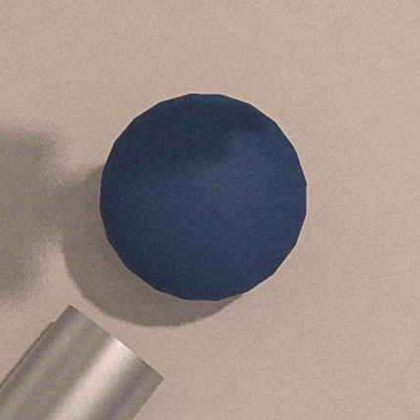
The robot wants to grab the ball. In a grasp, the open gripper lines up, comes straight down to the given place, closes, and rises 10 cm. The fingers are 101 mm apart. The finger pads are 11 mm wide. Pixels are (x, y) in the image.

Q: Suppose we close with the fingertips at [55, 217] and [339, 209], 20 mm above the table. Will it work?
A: Yes
